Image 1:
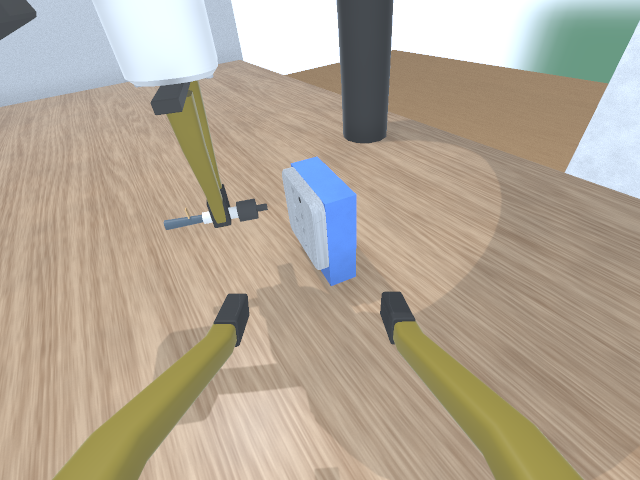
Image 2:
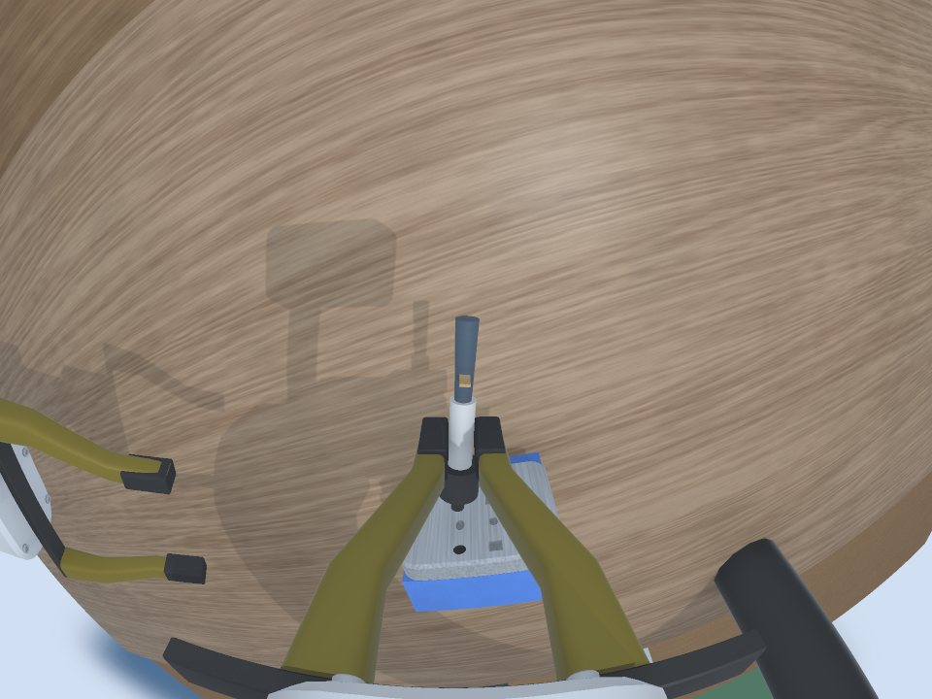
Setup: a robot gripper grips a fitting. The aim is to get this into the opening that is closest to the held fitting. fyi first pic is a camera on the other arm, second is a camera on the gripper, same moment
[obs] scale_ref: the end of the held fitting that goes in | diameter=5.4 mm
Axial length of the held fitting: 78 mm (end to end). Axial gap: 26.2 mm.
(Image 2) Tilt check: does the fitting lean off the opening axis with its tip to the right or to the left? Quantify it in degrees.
12° left
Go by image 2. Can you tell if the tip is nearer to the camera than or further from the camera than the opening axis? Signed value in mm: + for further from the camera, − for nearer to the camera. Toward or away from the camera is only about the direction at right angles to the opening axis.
-1
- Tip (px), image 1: [267, 206]
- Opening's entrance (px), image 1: [299, 199]
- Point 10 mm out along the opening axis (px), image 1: [287, 203]
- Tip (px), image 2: [457, 507]
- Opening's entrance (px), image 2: [459, 549]
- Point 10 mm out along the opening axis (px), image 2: [455, 534]
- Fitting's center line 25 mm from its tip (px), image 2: [460, 457]
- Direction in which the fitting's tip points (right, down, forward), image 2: [-0.05, 0.94, 0.33]
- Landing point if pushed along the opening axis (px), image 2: [467, 549]
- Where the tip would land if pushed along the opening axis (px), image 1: [298, 197]
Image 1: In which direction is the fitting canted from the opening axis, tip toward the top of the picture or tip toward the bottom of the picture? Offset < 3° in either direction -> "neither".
Down
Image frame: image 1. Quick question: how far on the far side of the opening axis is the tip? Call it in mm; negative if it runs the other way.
3
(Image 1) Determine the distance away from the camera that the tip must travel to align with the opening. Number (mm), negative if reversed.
-3
